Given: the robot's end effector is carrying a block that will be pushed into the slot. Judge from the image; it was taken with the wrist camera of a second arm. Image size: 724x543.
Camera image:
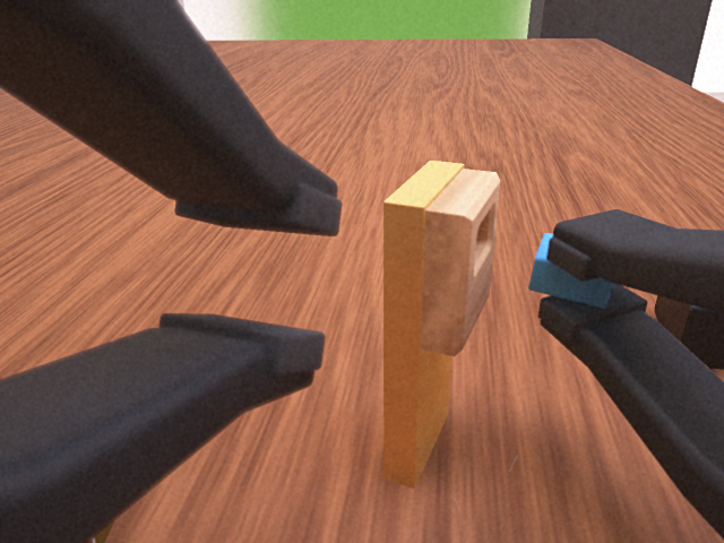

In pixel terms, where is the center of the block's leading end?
[536, 260]
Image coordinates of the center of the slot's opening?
[485, 238]
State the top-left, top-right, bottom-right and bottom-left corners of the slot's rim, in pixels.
[495, 204], [491, 244], [474, 274], [478, 231]
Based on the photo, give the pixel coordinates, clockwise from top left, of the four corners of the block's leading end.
[544, 233], [537, 262], [528, 289], [535, 257]
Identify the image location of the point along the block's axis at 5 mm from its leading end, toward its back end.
[554, 264]
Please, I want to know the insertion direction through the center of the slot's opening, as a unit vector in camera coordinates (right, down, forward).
[-0.91, -0.17, 0.37]
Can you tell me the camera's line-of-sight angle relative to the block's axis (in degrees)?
87 deg
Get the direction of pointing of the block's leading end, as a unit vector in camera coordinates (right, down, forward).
[-0.91, -0.24, 0.33]
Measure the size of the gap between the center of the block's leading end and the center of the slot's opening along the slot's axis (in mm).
12.3 mm
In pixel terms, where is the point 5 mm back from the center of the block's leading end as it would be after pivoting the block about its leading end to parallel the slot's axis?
[554, 263]
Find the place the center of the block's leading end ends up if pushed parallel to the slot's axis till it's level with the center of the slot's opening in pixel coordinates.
[493, 253]
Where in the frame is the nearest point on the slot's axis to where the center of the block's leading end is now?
[532, 245]
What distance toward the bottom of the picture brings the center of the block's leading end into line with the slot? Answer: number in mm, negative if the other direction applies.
-3.8
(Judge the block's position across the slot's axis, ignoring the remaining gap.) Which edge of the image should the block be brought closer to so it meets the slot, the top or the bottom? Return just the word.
top
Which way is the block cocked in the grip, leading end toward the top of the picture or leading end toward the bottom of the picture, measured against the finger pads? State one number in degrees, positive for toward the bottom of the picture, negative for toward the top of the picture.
-4
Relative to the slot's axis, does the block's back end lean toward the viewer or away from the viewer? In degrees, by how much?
Away, 2 deg
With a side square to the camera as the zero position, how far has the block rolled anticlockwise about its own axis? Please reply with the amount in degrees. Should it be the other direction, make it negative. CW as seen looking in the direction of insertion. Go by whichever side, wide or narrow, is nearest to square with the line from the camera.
27
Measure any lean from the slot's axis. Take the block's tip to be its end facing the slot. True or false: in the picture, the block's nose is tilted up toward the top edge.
True
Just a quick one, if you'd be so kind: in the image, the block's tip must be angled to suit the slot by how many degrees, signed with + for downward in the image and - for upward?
+4°
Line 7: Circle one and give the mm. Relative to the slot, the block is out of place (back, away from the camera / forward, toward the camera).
Back, away from the camera, 18.2 mm
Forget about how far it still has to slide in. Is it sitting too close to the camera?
No
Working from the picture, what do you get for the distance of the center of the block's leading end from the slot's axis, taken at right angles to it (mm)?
18.6 mm
